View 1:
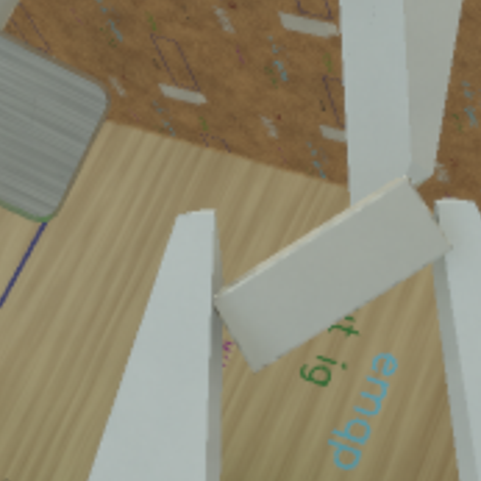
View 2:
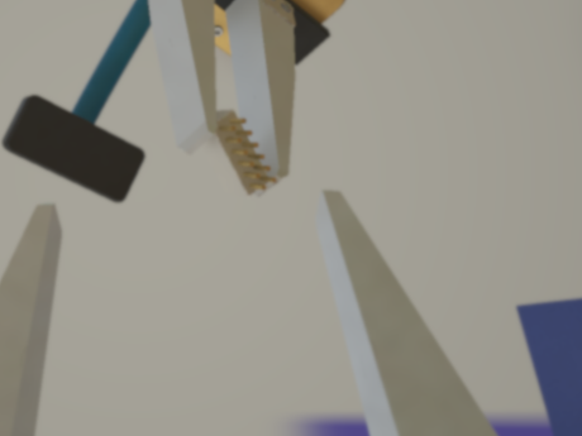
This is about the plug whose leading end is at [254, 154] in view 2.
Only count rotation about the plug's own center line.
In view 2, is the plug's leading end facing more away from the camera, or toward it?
toward

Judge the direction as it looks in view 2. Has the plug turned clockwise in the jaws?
yes

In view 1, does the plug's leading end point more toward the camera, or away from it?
away

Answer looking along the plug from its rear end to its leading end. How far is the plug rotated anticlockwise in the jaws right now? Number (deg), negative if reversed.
30
